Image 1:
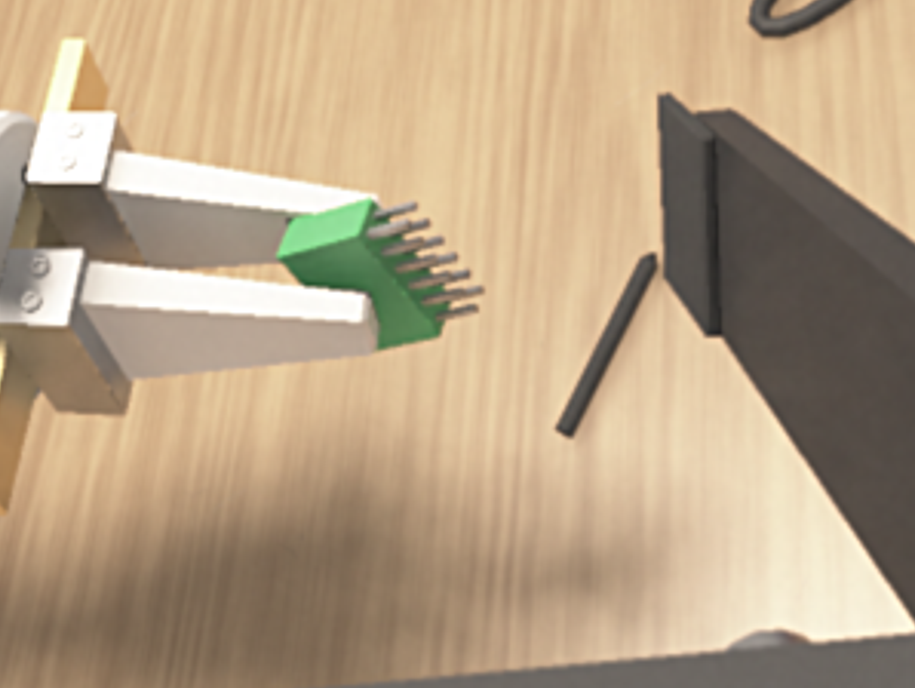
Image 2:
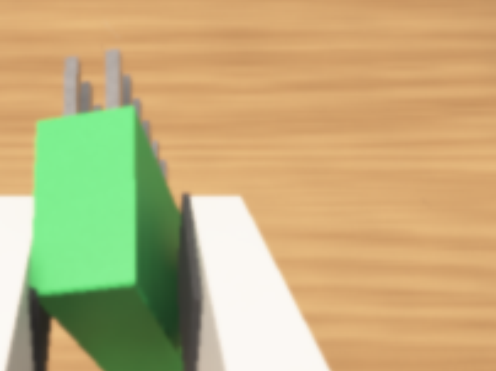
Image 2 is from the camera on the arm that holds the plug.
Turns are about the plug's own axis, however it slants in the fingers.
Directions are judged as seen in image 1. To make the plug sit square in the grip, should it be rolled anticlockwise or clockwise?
Anticlockwise
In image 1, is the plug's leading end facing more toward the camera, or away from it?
Toward
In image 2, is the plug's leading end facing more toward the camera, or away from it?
Away
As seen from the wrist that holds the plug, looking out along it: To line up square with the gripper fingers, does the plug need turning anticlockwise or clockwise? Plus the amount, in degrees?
Clockwise, 15°
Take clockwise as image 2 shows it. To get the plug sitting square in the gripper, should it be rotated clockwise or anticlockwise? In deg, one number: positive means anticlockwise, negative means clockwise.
-15
